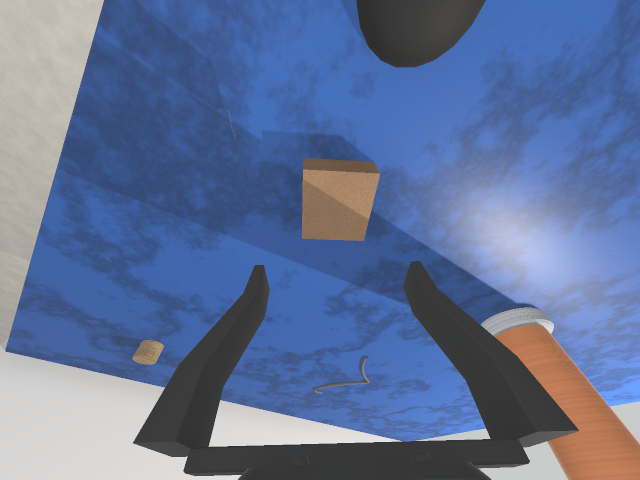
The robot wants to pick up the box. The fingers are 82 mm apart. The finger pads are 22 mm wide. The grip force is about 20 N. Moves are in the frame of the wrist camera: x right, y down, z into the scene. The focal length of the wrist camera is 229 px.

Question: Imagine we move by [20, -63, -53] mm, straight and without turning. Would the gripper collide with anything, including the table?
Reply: No.
